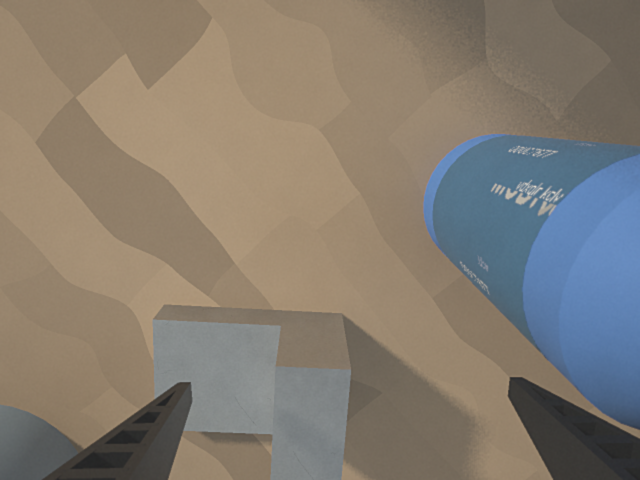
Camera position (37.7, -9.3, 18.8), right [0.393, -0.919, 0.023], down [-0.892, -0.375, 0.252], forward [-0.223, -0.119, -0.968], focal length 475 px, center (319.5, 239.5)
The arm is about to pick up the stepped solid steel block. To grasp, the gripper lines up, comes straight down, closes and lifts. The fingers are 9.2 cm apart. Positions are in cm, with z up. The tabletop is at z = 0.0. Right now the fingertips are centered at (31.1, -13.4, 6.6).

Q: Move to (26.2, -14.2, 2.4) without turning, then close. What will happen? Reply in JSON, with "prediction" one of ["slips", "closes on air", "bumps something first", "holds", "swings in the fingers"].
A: {"prediction": "holds"}
